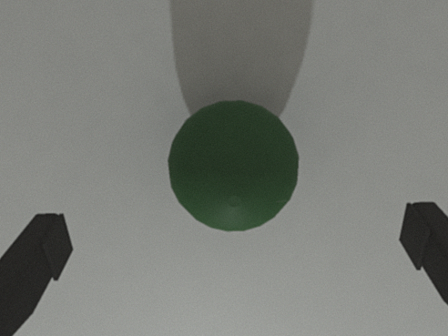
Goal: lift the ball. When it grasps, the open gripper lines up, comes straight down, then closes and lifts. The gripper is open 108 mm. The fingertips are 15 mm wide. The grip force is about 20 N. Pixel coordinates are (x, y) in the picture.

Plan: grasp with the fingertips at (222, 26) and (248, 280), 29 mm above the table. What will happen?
It's held firmly, and lifts cleanly.
